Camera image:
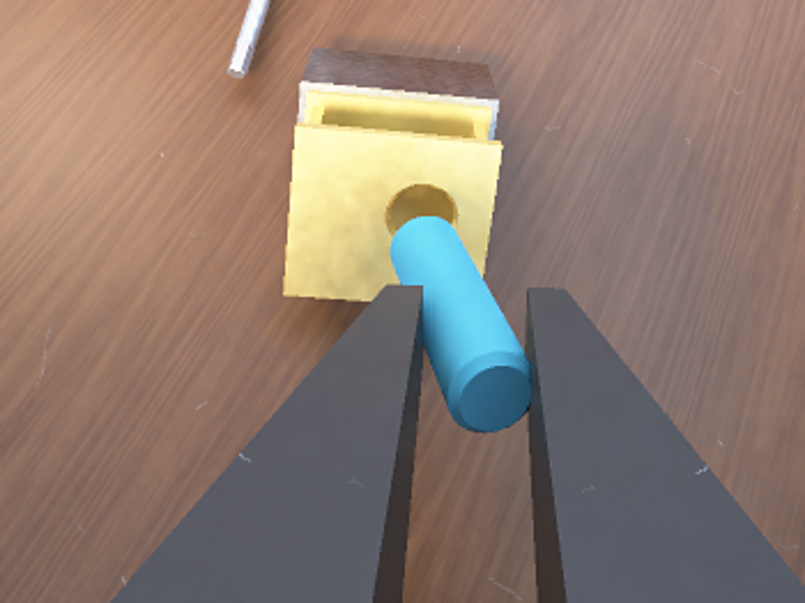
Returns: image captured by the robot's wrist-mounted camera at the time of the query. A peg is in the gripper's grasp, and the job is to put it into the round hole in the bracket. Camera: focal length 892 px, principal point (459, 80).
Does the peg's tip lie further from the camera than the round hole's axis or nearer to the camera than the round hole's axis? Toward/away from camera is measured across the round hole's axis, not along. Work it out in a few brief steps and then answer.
Tip at (423, 245), round hole at (421, 217)
Gap along the axis ≈ 20.3 mm
Pushed straight in, it lands at (421, 205)
Its miss has a component of 11.5 px nearer to the camera
Scale that way ≈ 3.69 px/mm
Offset = 11.5 / 3.69 = 3.1 mm
Answer: nearer

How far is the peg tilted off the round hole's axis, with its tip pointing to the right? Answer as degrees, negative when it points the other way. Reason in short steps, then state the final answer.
Tip at (423, 245)
50 mm back along its center line: (484, 375)
If it were straight, that would be at (429, 385)
The difference has a component of 55.4 px to the right
At about 5.82 px/mm, that's 55.4 / 5.82 = 9.5 mm
Its tail end leans asin(9.5 / 50) = 11° that way, so its tip points to the left
Answer: -11
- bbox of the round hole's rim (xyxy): [389, 187, 454, 246]
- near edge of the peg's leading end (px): (422, 220)
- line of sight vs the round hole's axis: 26°
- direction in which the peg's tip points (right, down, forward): [-0.25, -0.28, 0.93]
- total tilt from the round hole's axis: 11°
